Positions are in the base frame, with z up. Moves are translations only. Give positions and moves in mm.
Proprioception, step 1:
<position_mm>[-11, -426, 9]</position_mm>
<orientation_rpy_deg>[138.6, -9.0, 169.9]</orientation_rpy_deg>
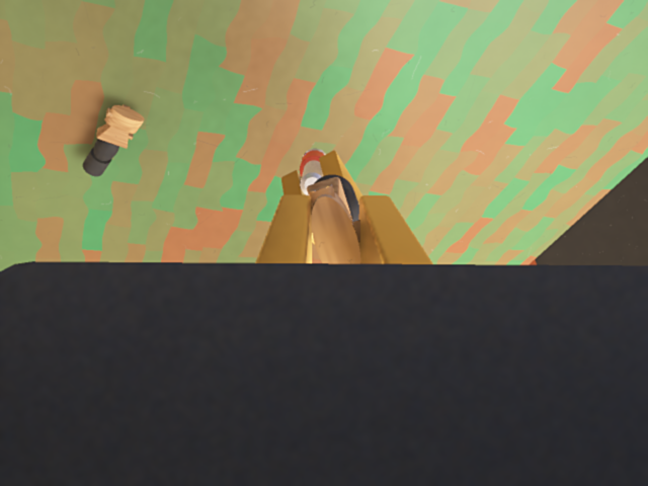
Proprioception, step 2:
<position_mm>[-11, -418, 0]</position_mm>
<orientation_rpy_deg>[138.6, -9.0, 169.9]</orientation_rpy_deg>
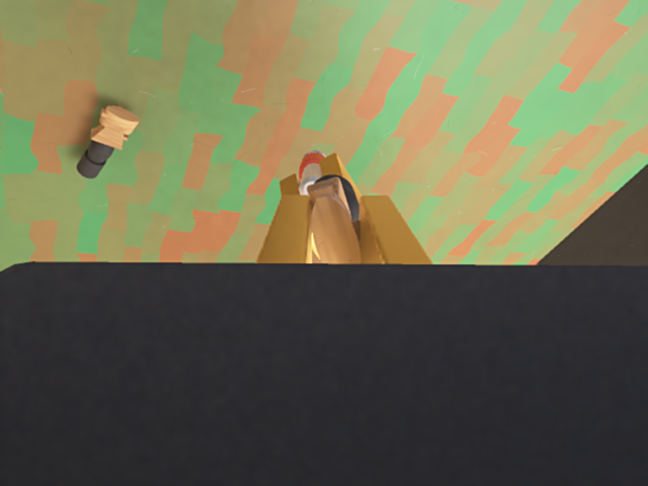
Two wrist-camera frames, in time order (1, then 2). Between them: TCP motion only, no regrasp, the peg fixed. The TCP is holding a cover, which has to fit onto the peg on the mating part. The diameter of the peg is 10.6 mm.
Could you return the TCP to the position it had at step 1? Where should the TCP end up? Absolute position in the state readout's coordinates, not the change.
[-11, -426, 9]
